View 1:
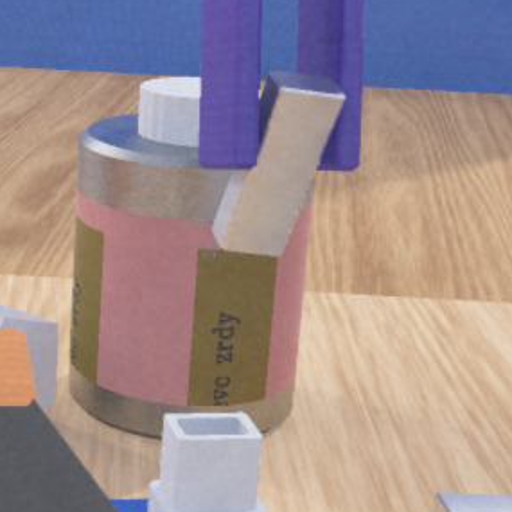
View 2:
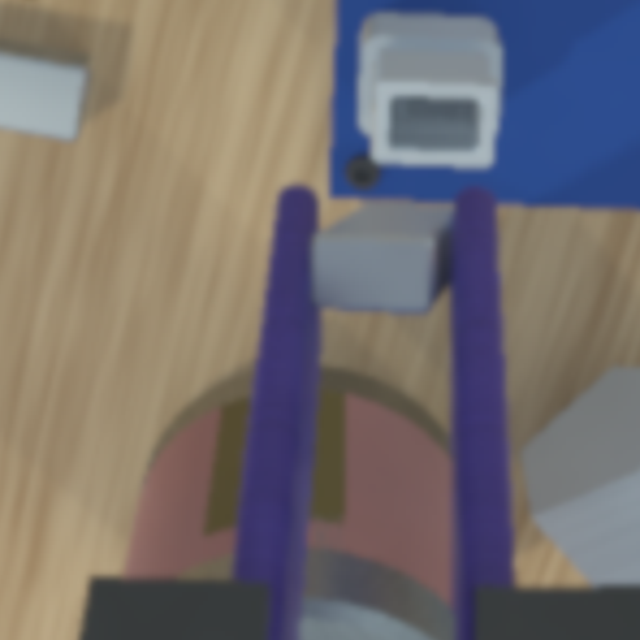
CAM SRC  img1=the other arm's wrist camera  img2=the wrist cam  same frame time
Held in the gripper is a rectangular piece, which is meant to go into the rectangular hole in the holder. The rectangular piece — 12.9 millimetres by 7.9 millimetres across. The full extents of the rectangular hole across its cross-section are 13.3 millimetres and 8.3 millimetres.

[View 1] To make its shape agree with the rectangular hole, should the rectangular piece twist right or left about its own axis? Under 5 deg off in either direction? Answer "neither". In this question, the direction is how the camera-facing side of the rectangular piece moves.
neither
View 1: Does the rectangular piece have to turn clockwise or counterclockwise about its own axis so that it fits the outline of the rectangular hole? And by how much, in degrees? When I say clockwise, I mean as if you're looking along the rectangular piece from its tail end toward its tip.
3 deg clockwise
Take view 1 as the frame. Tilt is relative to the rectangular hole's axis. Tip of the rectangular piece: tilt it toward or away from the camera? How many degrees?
Toward, 13°
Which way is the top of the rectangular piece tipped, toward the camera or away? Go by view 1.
toward
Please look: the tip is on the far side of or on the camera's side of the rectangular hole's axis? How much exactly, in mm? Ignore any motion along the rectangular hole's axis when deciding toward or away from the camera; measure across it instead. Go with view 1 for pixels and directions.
2 mm to the far side
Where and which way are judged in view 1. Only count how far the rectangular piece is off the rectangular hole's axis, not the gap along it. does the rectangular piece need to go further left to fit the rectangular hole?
yes
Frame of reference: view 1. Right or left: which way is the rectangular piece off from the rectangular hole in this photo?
It's off to the right.
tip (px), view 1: (245, 243)
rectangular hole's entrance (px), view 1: (212, 425)
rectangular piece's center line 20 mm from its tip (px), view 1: (279, 156)
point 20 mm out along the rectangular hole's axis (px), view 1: (219, 334)
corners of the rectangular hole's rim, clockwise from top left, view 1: (175, 418), (238, 416), (250, 433), (185, 435)
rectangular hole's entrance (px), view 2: (434, 124)
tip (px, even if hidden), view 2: (413, 235)
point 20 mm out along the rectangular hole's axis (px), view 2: (440, 174)
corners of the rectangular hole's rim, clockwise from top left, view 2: (390, 95), (482, 99), (478, 153), (387, 149)
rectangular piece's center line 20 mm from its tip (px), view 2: (391, 255)
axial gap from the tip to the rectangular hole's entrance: 39 mm
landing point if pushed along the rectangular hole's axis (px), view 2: (405, 130)
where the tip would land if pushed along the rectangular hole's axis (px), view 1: (230, 423)
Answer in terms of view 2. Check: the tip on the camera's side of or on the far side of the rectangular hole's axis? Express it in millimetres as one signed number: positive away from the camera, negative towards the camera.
0
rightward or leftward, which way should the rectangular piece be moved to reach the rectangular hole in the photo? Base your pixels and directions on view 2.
rightward
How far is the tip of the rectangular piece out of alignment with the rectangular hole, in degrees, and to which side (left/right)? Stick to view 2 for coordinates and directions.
7 degrees, right
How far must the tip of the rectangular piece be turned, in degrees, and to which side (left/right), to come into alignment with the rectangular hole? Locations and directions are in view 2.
7 degrees, left
